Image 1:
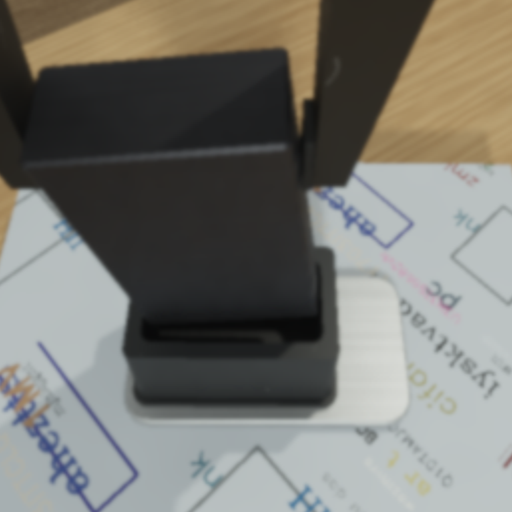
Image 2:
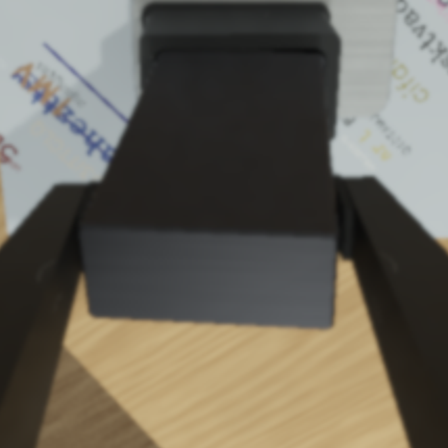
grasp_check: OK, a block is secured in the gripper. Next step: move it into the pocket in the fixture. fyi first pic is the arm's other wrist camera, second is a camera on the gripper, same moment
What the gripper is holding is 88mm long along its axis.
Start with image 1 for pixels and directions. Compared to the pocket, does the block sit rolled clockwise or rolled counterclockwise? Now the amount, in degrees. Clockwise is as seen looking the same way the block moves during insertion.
Counterclockwise, 1.1 degrees
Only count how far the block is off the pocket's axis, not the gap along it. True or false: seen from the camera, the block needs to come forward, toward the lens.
True
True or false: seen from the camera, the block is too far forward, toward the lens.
False
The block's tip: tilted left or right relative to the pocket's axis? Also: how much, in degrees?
Right, 7.0 degrees
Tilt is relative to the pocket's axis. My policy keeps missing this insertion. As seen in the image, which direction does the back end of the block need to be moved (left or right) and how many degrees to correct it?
Right, 7.0 degrees
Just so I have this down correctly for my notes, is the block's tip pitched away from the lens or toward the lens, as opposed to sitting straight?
Away
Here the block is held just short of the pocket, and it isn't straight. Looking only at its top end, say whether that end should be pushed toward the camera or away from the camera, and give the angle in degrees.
Away from the camera, 4.6°
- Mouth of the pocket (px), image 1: (233, 299)
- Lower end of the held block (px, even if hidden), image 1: (232, 282)
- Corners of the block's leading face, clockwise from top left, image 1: (155, 252), (312, 242), (316, 314), (149, 323)
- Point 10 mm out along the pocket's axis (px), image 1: (232, 283)
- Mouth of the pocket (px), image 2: (239, 89)
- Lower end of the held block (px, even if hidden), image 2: (240, 87)
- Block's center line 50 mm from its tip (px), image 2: (225, 174)
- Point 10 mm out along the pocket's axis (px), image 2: (241, 101)
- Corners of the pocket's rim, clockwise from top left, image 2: (153, 48), (326, 48), (322, 128), (156, 129)
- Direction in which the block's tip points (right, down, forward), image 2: [0.10, -0.43, 0.90]
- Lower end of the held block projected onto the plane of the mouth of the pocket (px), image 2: (239, 81)
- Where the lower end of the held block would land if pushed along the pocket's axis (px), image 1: (233, 290)
